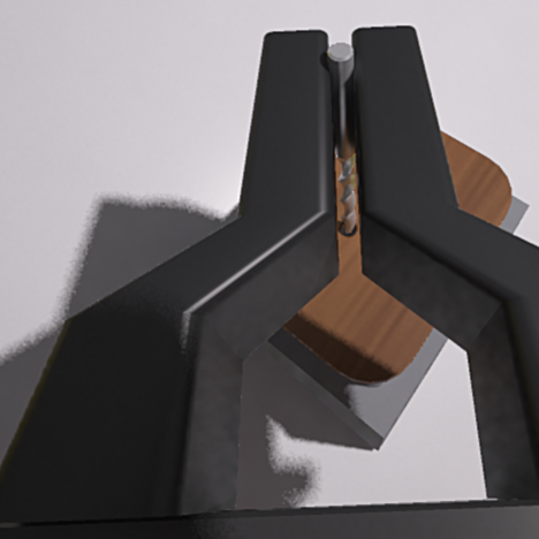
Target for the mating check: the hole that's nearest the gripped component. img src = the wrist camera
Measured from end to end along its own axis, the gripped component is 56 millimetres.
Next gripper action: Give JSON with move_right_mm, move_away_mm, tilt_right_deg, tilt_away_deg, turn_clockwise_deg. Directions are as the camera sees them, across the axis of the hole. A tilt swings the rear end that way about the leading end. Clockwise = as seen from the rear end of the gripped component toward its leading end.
{"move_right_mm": -0.1, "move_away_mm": 0.1, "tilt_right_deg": 0, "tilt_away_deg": 0, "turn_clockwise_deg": 0}

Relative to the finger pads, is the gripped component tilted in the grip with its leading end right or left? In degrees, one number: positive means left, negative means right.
0
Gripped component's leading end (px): (348, 226)
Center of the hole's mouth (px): (348, 228)
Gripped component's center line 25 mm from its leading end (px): (346, 169)
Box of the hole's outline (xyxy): [339, 220, 356, 236]
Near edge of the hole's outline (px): (348, 236)
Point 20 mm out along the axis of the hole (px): (346, 185)
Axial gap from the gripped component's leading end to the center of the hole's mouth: 1.2 mm
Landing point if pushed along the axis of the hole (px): (348, 228)
